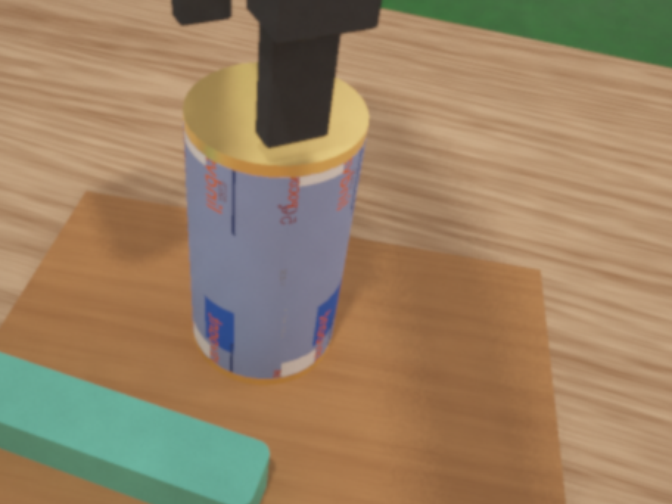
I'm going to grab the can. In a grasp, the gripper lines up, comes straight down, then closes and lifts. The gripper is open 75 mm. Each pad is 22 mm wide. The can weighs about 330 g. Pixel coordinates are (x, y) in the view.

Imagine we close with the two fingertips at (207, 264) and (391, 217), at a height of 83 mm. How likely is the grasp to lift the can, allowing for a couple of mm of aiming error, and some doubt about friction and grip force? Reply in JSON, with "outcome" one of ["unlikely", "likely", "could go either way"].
{"outcome": "could go either way"}
